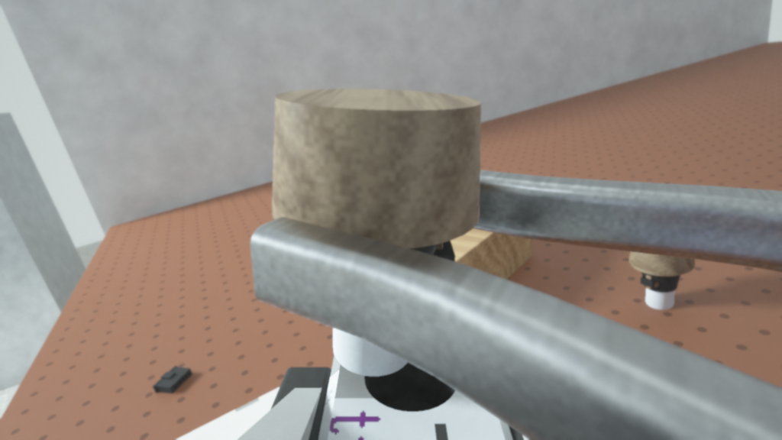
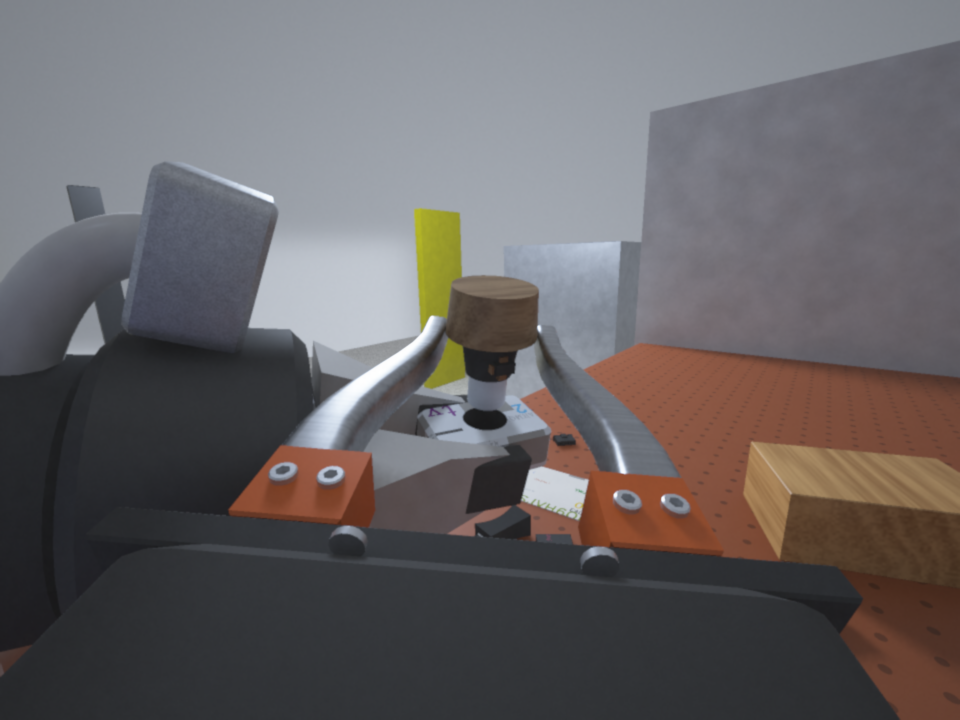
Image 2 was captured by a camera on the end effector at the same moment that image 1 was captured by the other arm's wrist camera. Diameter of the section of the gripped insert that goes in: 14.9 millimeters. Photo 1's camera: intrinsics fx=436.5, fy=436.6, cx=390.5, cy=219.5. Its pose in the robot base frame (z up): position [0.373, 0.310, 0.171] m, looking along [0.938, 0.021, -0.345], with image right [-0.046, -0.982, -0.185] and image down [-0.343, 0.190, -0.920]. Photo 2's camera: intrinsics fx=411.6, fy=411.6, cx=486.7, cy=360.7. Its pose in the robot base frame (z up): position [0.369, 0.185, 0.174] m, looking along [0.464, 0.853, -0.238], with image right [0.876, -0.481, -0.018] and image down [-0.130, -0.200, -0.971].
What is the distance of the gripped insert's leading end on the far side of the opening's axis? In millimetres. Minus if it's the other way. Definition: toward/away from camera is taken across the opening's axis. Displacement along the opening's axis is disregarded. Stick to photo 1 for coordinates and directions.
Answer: 3.5
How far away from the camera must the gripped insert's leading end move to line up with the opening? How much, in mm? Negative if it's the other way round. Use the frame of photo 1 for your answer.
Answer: -3.5
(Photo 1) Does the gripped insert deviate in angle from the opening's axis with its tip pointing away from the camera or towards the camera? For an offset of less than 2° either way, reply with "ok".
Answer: ok
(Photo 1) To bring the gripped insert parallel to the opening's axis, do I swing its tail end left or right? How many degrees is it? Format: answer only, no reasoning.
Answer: Left, 2°
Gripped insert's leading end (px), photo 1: (373, 350)
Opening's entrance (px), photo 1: (410, 376)
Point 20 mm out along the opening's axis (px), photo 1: (412, 279)
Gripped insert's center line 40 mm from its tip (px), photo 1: (378, 137)
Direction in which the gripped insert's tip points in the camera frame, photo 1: [-0.03, 0.93, 0.36]
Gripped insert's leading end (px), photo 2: (486, 400)
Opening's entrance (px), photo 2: (485, 418)
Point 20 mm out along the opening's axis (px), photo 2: (488, 370)
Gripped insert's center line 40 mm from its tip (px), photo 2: (493, 302)
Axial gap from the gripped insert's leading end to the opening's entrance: 3.2 mm
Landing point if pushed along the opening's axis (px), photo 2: (485, 408)
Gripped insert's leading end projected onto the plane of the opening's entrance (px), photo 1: (373, 364)
